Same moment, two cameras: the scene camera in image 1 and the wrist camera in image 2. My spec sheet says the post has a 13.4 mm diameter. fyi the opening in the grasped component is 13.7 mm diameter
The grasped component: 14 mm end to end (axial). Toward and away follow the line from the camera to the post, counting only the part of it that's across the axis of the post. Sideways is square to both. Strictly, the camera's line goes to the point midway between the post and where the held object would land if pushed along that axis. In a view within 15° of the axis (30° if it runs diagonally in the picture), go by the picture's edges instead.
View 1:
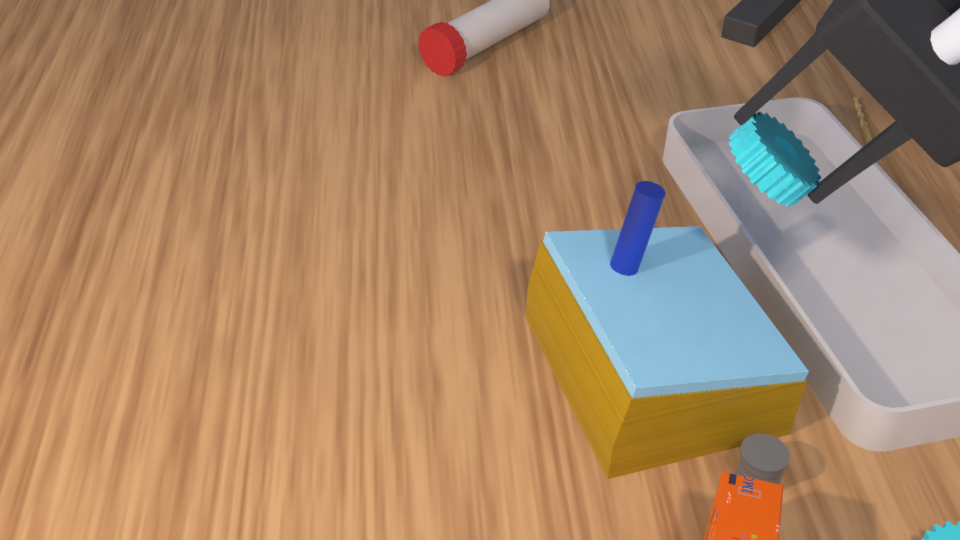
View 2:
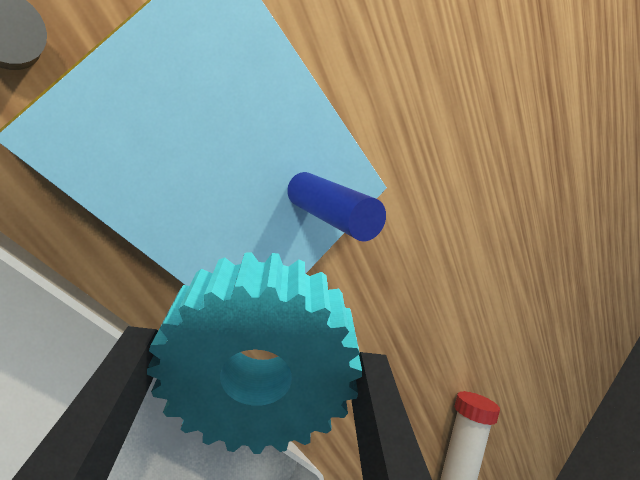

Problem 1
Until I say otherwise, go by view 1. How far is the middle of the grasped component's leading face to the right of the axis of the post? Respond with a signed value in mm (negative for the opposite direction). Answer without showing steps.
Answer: +41.6
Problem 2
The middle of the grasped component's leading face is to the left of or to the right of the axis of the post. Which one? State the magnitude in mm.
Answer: Right, 41.6 mm
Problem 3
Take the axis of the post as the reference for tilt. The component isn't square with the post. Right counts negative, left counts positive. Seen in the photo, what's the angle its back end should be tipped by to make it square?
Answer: 25.8°
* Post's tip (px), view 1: [650, 189]
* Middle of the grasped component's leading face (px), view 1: [763, 168]
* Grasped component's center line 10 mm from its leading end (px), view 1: [780, 153]
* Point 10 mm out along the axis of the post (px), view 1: [657, 170]
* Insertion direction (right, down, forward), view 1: [-0.19, 0.78, 0.60]
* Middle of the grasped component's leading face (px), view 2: [262, 335]
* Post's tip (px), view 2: [367, 219]
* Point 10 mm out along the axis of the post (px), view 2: [388, 229]
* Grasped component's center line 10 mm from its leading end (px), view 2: [257, 365]
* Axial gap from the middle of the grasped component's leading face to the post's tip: 20.1 mm
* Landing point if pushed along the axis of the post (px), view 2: [234, 296]
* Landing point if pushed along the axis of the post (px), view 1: [747, 206]
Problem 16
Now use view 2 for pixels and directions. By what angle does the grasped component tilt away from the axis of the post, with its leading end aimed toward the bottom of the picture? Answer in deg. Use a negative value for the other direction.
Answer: -19.8
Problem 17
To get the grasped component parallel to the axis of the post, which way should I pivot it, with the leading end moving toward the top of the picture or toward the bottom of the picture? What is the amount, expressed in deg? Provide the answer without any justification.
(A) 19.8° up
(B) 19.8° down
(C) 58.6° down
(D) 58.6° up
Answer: B
